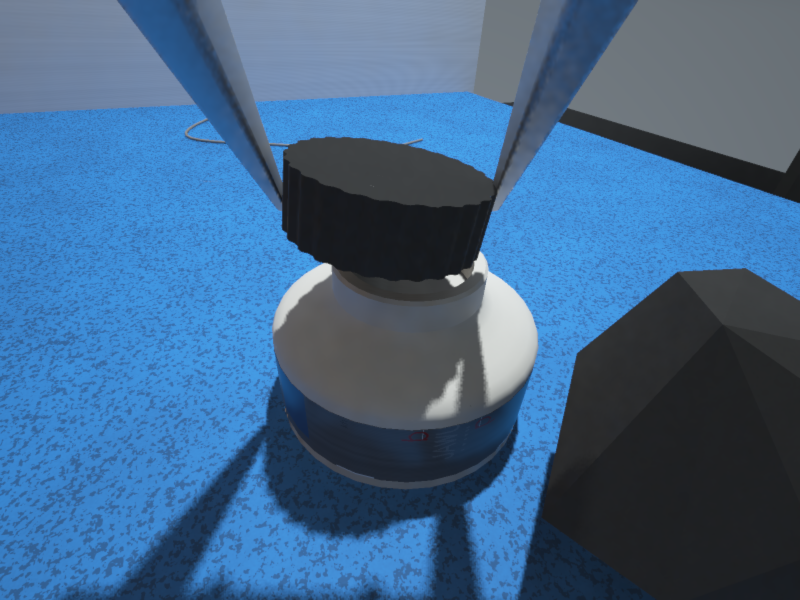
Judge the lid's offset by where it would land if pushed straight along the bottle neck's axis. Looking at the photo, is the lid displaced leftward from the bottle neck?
Yes
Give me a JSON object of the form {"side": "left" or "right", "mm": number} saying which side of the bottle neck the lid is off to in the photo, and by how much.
{"side": "left", "mm": 8.5}
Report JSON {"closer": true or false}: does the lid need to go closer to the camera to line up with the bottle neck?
{"closer": false}
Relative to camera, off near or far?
Near
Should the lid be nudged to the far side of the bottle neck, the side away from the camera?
Yes
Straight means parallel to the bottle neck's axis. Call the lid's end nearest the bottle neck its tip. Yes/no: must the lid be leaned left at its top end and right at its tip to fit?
yes
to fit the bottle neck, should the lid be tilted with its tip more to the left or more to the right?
right
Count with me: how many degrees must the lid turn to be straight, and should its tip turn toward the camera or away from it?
4 degrees, away from the camera.
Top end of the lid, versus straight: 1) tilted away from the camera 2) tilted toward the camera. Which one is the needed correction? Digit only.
2
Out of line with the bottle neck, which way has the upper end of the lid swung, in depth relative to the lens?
Away from the lens
